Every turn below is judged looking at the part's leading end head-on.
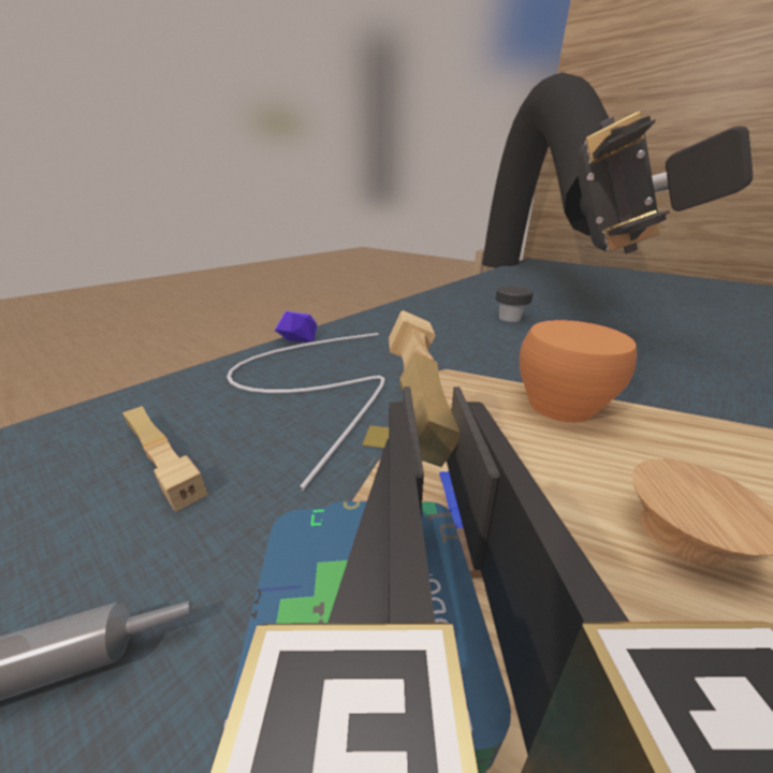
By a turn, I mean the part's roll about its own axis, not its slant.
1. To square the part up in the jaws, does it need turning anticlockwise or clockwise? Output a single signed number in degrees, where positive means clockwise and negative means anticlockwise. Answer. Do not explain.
24
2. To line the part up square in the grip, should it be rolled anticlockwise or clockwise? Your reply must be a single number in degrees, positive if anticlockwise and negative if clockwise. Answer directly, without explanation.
-24
